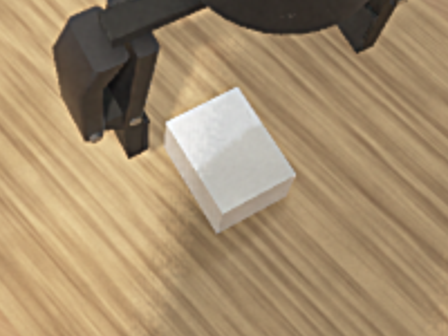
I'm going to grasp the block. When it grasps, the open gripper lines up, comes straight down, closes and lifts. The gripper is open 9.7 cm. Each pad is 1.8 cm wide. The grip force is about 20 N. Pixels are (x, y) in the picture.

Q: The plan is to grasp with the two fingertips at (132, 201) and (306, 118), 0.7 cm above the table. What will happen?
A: It's held firmly, and lifts cleanly.
